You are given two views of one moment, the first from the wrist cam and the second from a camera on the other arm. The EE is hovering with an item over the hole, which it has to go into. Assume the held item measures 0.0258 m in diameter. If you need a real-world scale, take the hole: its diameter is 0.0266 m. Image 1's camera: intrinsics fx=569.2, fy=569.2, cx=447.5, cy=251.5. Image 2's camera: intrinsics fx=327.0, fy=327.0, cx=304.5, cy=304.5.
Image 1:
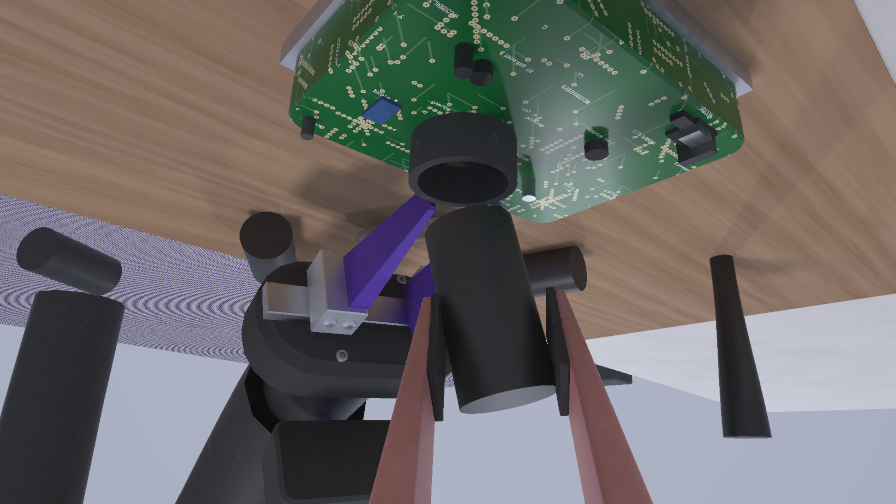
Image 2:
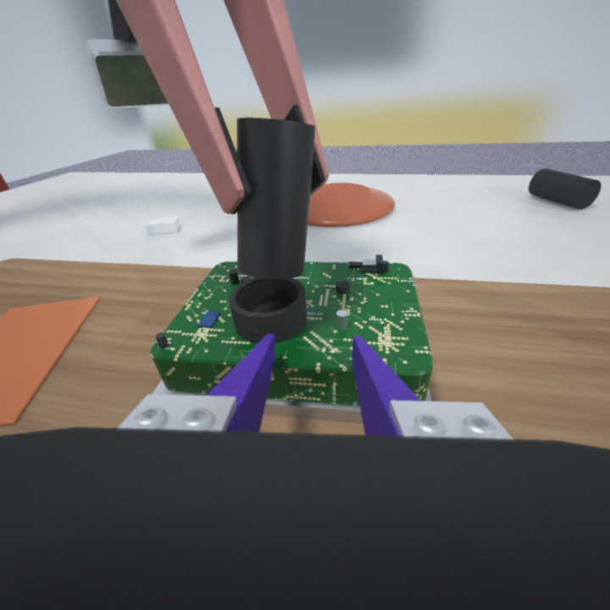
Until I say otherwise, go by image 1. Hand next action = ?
Tilt the item's back end 13° left and 5° to the far side, pivoting on its leading end. Move the item 2.0 mm left and 3.3 mm to the near side. Then push it straight in.
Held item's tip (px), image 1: (468, 228)
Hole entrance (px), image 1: (462, 183)
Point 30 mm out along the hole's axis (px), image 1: (460, 282)
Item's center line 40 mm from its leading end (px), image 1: (500, 362)
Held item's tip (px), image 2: (271, 268)
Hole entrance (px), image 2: (267, 294)
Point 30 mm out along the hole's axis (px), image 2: (256, 225)
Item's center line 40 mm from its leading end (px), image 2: (275, 156)
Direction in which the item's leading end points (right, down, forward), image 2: [-0.08, 0.91, 0.40]
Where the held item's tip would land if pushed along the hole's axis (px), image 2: (275, 295)
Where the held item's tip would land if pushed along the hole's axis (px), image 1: (469, 189)
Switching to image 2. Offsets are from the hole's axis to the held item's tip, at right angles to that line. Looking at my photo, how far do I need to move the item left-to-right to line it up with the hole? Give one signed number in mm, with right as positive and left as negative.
-3.1 mm
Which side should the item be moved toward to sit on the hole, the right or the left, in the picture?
left
